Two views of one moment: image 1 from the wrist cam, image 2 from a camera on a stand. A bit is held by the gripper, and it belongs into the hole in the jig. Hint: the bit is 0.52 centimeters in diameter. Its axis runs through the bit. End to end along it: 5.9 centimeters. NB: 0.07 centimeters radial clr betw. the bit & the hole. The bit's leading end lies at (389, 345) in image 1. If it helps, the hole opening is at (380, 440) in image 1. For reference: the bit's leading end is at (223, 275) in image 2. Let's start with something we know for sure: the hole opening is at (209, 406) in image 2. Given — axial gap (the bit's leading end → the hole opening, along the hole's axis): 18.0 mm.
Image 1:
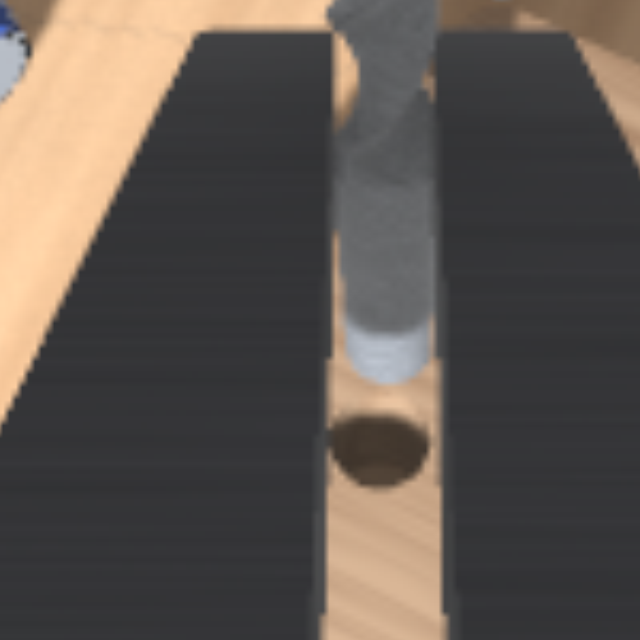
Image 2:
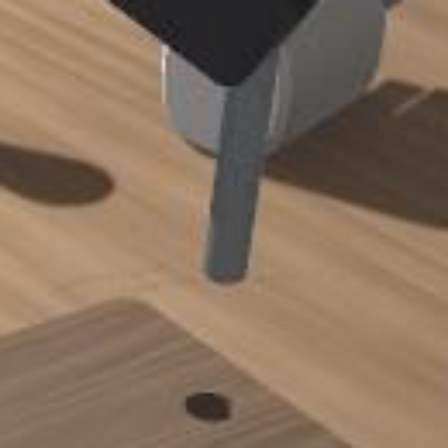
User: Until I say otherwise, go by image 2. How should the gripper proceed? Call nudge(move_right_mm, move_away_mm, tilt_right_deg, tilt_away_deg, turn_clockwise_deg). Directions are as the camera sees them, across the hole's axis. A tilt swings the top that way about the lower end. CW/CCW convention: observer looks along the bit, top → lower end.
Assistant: nudge(0.5, 0.5, 0, 0, 0)
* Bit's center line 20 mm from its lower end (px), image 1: (385, 206)
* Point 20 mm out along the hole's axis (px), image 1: (379, 327)
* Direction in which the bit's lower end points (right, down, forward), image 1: [0.01, 0.50, 0.86]
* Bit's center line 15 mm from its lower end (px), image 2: (241, 151)
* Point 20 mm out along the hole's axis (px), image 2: (230, 259)
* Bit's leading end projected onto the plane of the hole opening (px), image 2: (205, 408)
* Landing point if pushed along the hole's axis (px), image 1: (389, 444)
